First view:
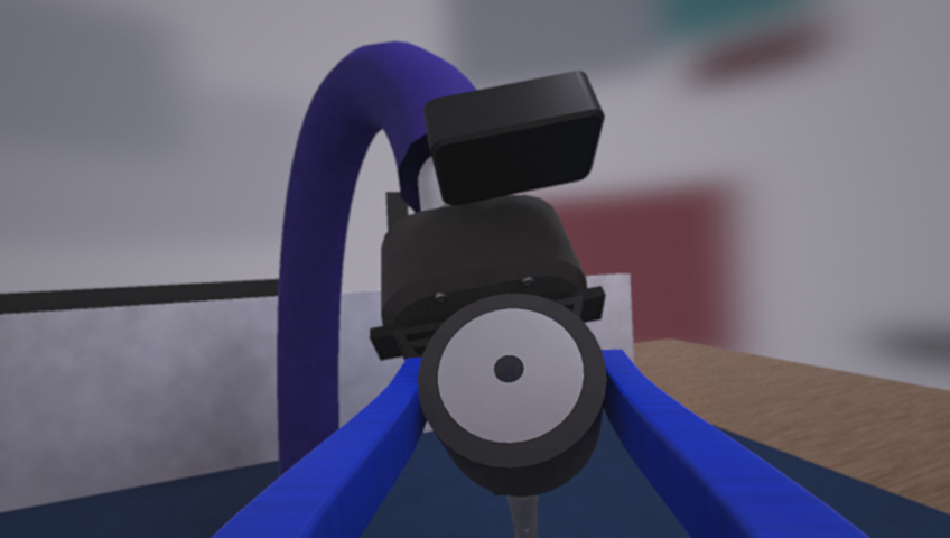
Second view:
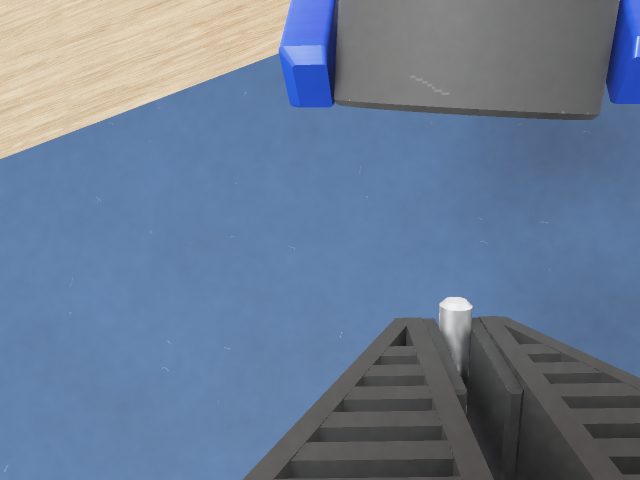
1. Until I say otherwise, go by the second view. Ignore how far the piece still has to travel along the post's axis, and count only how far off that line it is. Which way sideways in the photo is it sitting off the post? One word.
left
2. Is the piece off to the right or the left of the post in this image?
The left
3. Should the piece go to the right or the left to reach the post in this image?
The right
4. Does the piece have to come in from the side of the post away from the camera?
No
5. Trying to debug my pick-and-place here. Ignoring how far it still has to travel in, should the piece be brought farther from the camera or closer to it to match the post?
Farther
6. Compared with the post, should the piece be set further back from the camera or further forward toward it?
Further back
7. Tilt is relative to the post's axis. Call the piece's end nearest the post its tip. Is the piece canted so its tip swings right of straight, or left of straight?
Left
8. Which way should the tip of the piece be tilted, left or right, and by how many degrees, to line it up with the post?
Right, 4 degrees
